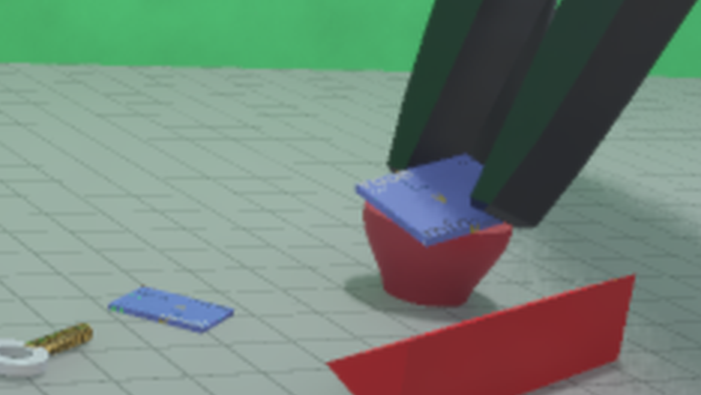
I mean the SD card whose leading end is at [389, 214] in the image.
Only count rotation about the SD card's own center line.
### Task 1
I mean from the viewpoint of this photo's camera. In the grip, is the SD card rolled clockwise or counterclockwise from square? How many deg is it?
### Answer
16 deg clockwise
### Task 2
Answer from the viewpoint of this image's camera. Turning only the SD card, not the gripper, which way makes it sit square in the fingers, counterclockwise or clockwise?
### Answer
counterclockwise
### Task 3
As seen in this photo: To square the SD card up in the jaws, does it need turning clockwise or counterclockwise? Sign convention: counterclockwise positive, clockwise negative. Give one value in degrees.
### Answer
16
